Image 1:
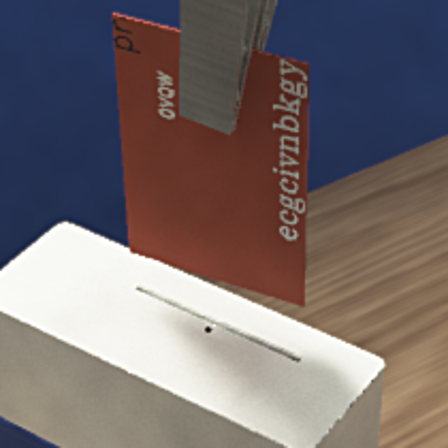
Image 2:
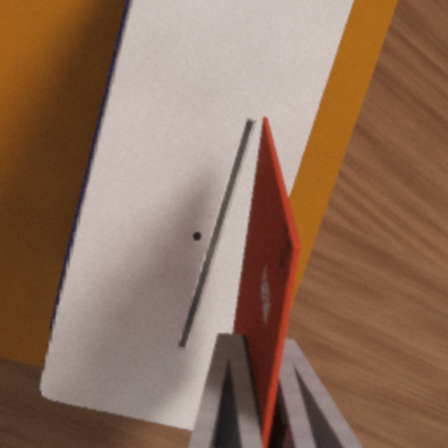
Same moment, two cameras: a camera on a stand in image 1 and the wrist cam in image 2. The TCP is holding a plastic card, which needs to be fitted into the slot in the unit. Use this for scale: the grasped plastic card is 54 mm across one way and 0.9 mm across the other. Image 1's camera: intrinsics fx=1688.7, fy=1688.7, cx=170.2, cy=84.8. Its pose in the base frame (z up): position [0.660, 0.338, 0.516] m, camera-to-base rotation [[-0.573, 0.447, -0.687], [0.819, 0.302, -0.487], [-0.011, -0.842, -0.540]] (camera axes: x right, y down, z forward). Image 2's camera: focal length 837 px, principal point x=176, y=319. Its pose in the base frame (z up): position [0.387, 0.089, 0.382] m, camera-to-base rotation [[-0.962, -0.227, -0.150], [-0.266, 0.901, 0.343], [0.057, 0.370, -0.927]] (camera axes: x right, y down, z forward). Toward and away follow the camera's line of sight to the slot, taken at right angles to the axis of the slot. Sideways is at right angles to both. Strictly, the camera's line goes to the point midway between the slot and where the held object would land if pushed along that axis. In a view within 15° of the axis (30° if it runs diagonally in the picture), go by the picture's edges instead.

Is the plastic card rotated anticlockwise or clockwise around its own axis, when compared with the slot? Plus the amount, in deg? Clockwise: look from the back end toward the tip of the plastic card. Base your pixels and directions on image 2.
9° anticlockwise
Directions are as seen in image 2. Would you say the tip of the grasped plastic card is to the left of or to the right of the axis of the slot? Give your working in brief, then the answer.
Tip at x=246, y=244, slot at x=214, y=240
Gap along the axis ≈ 10.7 mm
Pushed straight in, it lands at x=240, y=230
Its miss has a component of 27.7 px to the right
Scale that way ≈ 4.46 px/mm
Offset = 27.7 / 4.46 = 6.2 mm
So: right
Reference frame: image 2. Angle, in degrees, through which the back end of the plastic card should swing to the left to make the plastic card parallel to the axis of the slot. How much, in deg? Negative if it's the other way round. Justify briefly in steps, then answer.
Tip at x=246, y=244
50 mm back along its center line: x=252, y=339
If it were straight, that would be at x=289, y=335
The difference has a component of 35.7 px to the left
At about 6.37 px/mm, that's 35.7 / 6.37 = 5.6 mm
Its back end leans asin(5.6 / 50) = 6° that way, so its tip points to the right
So: -6
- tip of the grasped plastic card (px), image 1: x=215, y=278
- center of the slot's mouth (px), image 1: x=216, y=322
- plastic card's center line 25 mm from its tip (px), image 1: x=213, y=214
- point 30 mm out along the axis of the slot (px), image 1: x=216, y=238
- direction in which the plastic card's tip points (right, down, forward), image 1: [0.04, 0.77, 0.63]
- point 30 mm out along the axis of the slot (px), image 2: x=230, y=284
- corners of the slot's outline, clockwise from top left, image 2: x=245, y=124, x=252, y=126, x=186, y=345, x=179, y=344
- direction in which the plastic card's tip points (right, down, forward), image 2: [0.06, -0.38, 0.92]
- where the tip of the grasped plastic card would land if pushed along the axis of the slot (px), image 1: x=215, y=308
